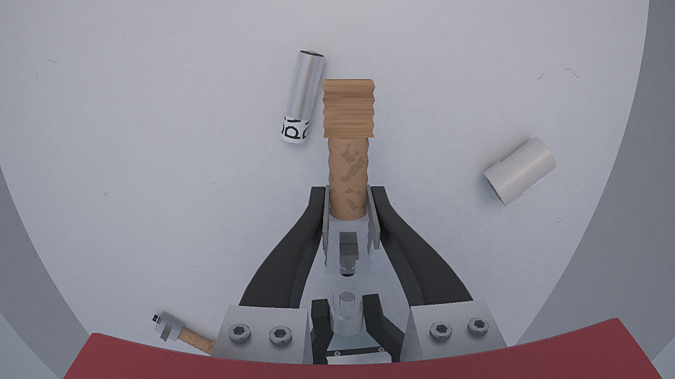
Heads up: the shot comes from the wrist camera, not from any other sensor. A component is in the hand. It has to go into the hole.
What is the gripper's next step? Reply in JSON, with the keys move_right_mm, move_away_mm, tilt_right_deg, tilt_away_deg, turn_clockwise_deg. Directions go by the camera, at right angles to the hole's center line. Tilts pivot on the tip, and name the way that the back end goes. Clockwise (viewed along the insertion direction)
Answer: {"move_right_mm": 0.0, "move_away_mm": 0.0, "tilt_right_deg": 0, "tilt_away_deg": 0, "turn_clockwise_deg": 0}
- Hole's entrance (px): [347, 296]
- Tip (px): [347, 272]
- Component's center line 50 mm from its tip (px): [348, 174]
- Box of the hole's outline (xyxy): [339, 291, 354, 301]
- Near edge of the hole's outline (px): [347, 301]
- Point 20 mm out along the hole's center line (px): [347, 265]
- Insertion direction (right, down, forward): [0.01, 0.91, 0.41]
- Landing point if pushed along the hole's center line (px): [347, 296]
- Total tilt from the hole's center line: 0°
